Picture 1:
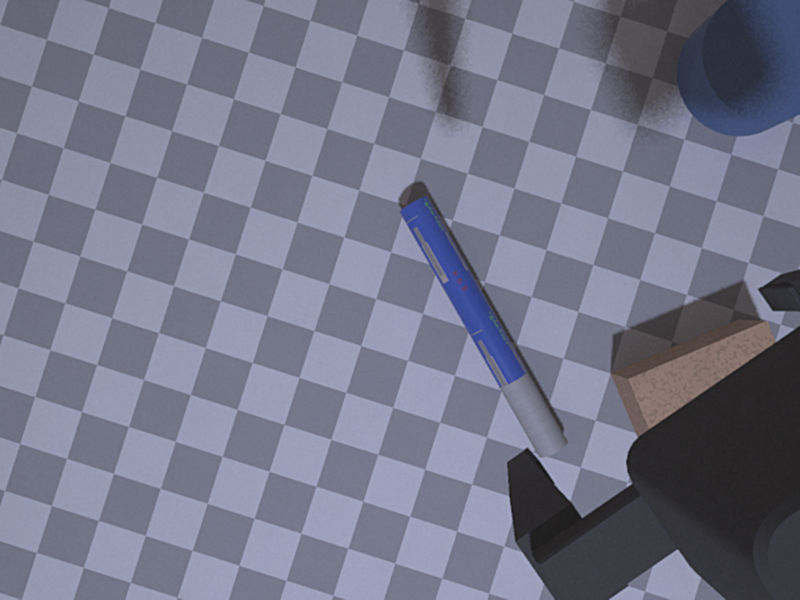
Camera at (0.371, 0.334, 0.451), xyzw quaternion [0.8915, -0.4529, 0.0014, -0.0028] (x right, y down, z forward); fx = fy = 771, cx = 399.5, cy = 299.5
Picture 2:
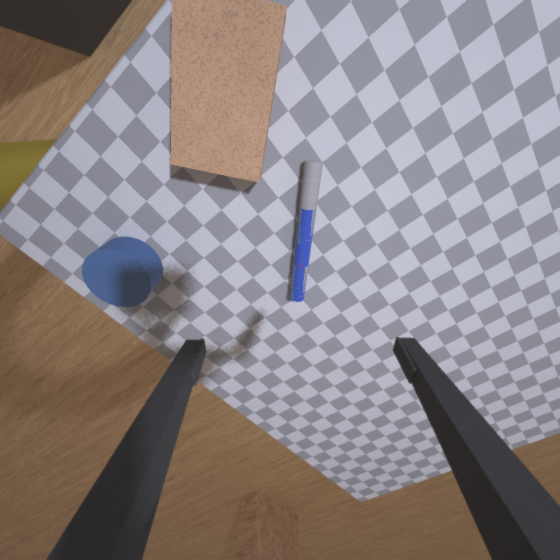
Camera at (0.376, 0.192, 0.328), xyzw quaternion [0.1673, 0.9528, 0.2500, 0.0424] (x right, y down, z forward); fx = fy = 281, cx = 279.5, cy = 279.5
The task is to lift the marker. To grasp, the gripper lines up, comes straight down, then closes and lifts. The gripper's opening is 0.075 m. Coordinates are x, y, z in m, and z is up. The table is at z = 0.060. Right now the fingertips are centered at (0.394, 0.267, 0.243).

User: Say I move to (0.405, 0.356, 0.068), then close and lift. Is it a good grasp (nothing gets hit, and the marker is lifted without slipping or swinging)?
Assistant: Yes

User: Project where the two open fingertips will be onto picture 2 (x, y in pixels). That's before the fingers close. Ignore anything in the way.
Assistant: (271, 294) and (340, 293)

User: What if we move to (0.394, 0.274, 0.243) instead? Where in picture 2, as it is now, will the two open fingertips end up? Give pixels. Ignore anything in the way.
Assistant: (213, 356) and (396, 355)

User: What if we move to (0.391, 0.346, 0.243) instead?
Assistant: (279, 449) and (422, 448)

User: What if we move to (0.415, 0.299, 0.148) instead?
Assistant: (229, 295) and (328, 294)

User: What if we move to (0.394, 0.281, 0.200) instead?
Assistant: (236, 307) and (371, 306)
